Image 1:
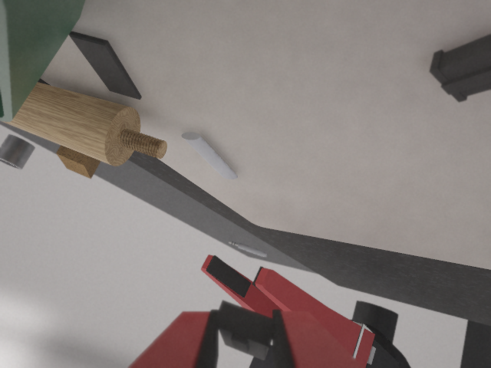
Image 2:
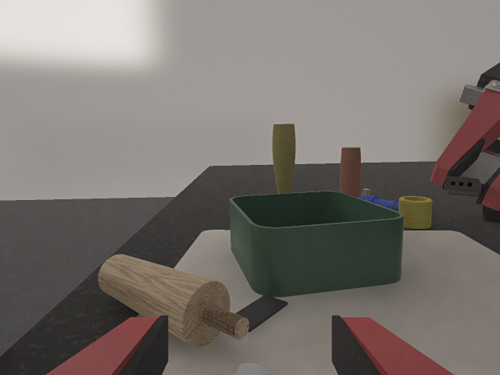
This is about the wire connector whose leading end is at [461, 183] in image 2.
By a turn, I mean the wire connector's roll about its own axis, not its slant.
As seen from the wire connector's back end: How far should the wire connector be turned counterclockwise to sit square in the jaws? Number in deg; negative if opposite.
+20

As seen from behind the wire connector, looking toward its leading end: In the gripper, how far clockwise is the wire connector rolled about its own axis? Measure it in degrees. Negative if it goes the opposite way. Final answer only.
+20

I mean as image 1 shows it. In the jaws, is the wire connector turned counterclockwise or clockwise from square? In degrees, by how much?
clockwise, 20°

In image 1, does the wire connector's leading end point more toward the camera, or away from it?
away
